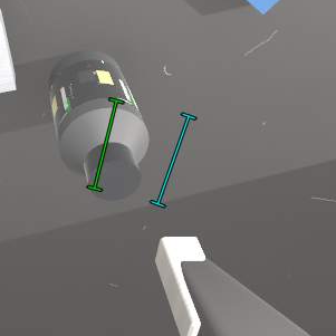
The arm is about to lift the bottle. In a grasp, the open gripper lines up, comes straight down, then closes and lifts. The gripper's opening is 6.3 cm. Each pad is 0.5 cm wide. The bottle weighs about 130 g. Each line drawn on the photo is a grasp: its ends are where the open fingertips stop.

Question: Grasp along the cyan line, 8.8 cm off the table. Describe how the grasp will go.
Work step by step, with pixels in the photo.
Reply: Open fingertips: (157, 204) and (188, 116)
Way in: clear.
Between the pads: nothing. They close 1.9 cm to the side of it.
Answer: The fingers miss it, and close on air.
